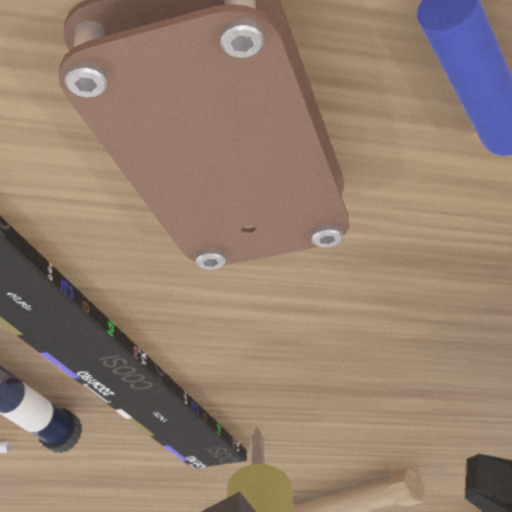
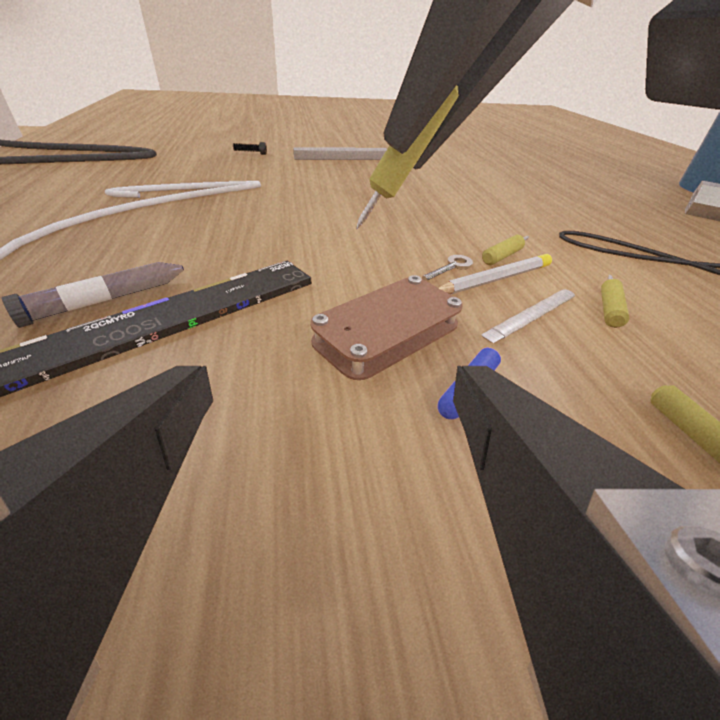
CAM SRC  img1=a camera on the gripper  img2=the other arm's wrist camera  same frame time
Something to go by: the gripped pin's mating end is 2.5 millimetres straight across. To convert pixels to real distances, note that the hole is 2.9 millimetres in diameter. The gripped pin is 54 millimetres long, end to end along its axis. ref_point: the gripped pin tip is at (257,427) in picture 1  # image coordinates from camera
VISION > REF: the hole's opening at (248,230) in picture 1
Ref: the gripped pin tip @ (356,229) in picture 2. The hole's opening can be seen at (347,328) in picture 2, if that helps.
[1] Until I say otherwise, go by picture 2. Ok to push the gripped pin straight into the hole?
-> No. Swing the gripped pin's tail end 30° left and 17° to the near side, pivoting on its tip. Move the gripped pin 1.9 mm left and 1.5 mm to the near side. Then slide it straight in.
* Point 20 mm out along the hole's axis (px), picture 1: (253,314)
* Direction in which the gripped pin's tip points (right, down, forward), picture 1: [0.00, -0.39, 0.92]
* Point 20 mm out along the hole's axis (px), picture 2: (348,288)
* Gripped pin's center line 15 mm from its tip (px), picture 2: (379,191)
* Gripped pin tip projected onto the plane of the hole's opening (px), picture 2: (351,326)
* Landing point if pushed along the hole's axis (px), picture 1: (246,224)
